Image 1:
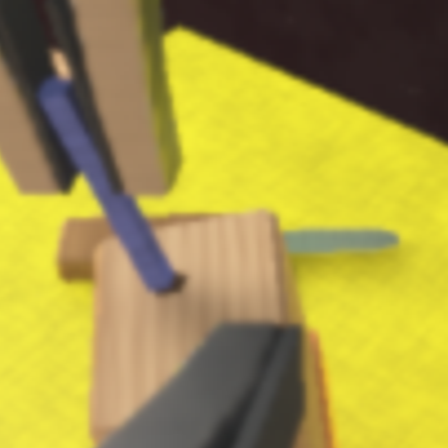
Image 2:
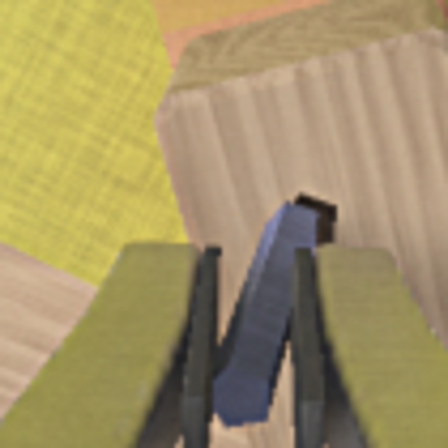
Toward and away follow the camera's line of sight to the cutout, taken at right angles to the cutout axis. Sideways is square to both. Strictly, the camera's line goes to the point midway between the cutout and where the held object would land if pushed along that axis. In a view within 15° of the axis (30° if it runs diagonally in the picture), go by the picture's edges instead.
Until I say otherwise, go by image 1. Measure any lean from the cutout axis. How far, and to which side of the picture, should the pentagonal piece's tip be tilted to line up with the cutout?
6.2° to the left
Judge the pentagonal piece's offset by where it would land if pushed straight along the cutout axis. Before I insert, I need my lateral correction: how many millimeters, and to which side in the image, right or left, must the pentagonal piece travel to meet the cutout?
1.9 mm, right
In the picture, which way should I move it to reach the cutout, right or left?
right
